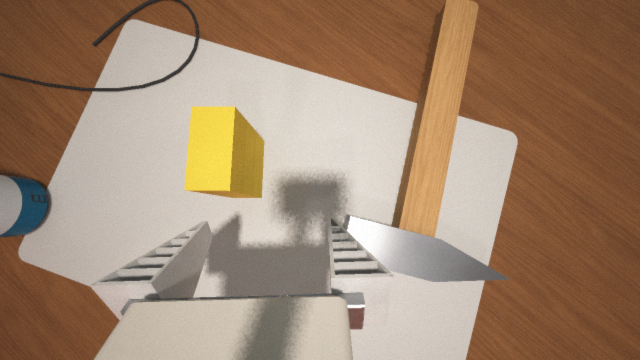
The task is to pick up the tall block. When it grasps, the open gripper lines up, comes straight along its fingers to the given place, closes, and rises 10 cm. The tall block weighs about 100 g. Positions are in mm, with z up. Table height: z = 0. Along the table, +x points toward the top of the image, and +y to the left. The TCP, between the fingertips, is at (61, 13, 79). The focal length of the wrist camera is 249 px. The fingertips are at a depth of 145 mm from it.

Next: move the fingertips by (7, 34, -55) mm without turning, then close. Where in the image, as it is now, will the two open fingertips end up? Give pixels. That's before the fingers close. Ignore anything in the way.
(200, 215) and (284, 212)

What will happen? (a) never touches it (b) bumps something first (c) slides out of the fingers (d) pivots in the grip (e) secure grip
a

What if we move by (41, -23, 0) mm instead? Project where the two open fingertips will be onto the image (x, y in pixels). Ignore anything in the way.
(252, 160) and (366, 155)

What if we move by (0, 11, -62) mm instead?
(231, 224) and (314, 221)

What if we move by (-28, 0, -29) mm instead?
(227, 268) and (327, 265)

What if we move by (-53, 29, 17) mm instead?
(128, 339) and (268, 336)
